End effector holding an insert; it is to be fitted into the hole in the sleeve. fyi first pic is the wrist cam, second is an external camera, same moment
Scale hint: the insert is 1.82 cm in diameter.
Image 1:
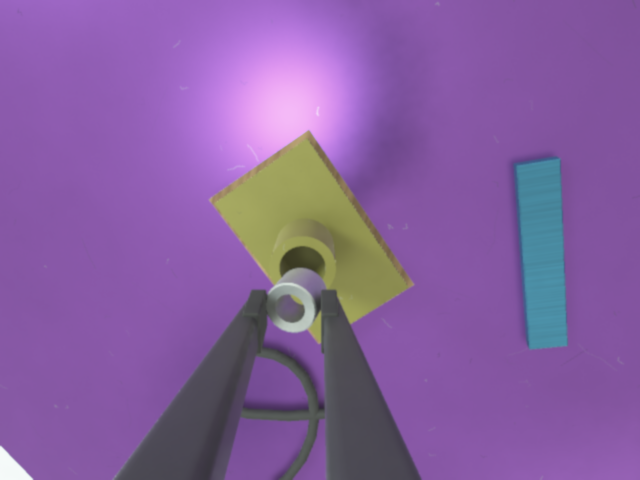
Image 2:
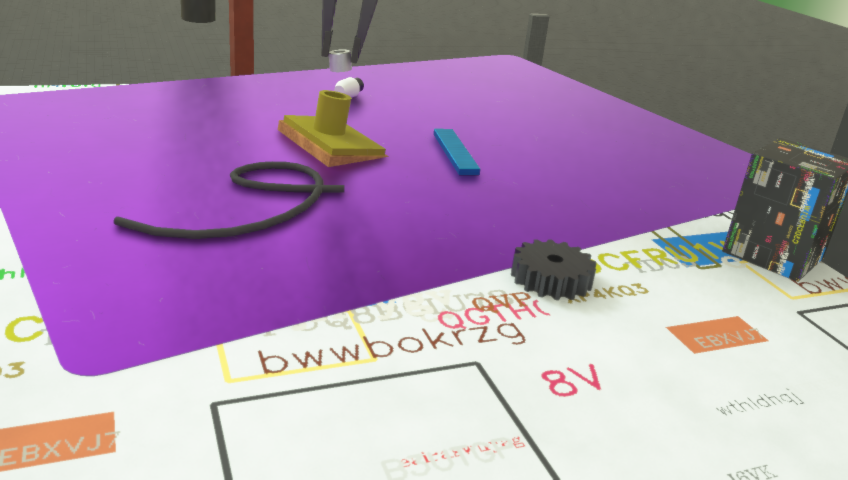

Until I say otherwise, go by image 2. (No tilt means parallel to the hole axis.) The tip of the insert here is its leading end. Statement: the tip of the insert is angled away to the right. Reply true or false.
true

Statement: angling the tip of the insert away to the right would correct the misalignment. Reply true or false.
false
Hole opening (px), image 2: (335, 94)
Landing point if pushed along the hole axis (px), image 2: (336, 95)
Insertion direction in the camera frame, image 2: [-0.21, 0.90, 0.37]
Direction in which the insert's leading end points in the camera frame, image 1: [0.26, -0.28, 0.92]
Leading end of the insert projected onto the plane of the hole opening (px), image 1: (304, 271)
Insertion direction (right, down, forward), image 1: [0.00, -0.27, 0.96]

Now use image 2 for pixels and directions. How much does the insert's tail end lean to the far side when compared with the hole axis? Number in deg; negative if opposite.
-1
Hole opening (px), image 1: (302, 268)
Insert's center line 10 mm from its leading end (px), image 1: (294, 302)
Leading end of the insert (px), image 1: (303, 291)
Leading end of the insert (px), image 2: (341, 69)
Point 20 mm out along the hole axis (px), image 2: (339, 71)
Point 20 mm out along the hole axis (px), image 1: (300, 286)
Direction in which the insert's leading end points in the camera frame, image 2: [0.04, 0.91, 0.41]
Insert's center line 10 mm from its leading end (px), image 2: (339, 57)

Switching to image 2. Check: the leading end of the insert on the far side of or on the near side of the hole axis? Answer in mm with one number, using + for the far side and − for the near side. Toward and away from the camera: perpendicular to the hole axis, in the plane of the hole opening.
-1
